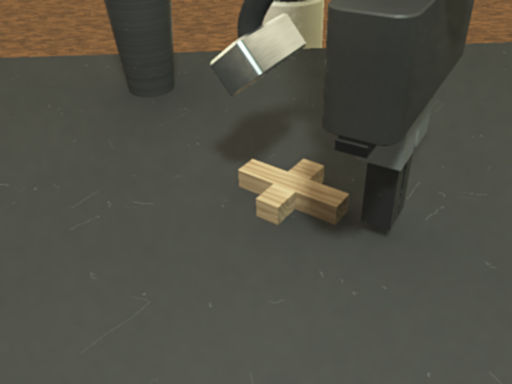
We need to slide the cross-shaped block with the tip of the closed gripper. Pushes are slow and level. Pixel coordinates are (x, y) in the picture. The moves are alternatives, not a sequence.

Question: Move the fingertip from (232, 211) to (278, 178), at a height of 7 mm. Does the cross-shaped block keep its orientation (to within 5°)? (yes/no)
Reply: no

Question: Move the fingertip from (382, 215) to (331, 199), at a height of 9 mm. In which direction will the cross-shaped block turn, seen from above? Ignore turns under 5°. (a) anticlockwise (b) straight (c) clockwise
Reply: b

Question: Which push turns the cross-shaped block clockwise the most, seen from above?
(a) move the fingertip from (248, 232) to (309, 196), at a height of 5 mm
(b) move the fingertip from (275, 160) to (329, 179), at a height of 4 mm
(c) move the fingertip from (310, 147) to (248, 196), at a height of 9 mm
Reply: (b)
